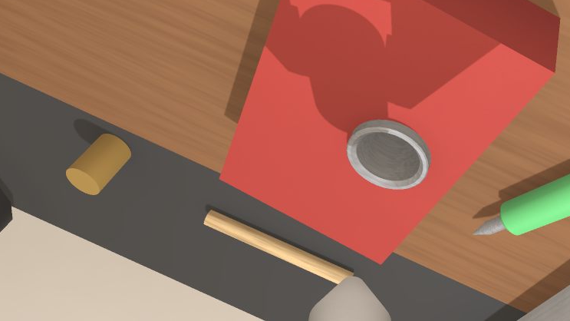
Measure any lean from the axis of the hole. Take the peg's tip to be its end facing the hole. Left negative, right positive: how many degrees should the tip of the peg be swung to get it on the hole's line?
12°
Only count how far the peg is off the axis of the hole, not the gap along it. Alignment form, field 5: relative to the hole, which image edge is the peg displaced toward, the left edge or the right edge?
Right edge
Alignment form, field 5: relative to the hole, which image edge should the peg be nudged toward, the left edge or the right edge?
Left edge
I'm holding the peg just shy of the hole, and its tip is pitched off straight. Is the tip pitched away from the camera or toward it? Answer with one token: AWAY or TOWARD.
AWAY
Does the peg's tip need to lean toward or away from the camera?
It needs to lean toward the camera.
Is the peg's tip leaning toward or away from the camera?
It's leaning away from the camera.
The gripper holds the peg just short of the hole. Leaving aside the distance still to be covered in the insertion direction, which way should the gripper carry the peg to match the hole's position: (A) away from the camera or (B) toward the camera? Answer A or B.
B
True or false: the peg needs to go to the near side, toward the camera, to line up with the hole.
True
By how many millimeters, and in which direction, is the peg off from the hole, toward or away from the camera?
5.8 mm away from the camera
